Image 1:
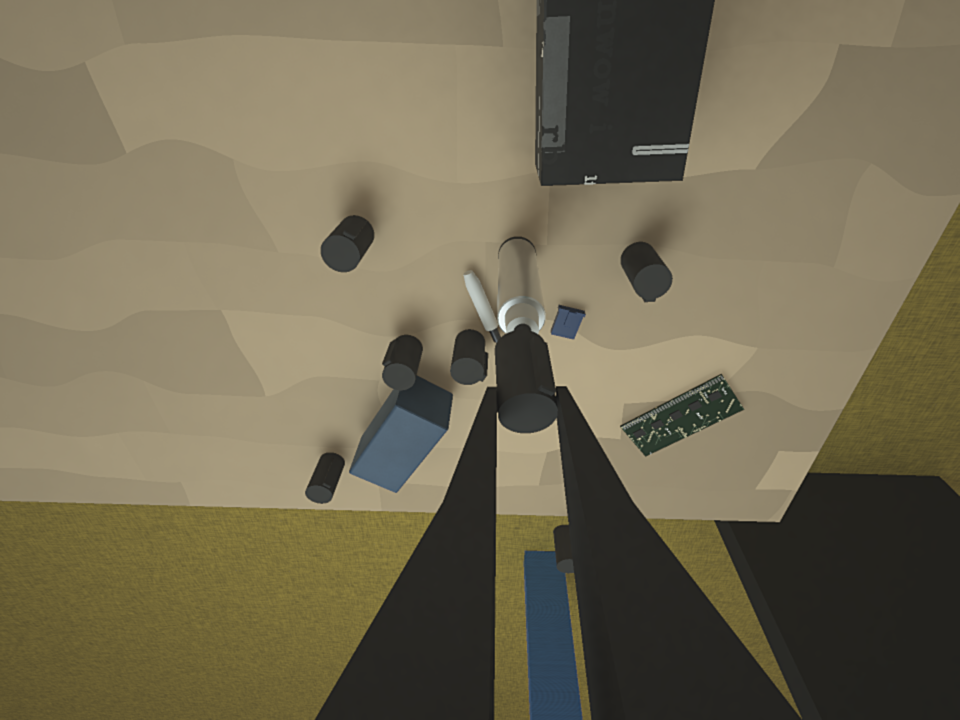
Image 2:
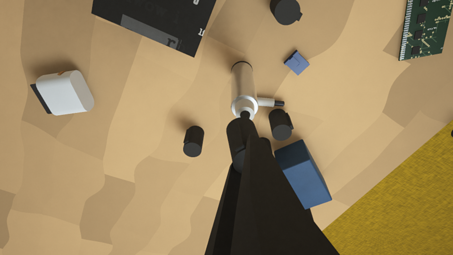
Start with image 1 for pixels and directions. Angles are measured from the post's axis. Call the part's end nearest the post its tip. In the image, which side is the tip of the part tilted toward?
Left

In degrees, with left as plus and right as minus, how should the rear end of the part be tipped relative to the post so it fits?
+2°

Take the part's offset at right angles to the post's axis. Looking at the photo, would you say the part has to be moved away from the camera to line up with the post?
Yes

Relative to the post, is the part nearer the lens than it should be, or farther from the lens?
Nearer

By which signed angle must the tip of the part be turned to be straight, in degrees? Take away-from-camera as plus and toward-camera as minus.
+8°

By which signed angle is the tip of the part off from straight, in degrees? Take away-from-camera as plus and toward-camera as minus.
-8°

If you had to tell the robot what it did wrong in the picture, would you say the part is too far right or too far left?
I'd say it's too far left.

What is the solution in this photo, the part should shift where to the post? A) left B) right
B
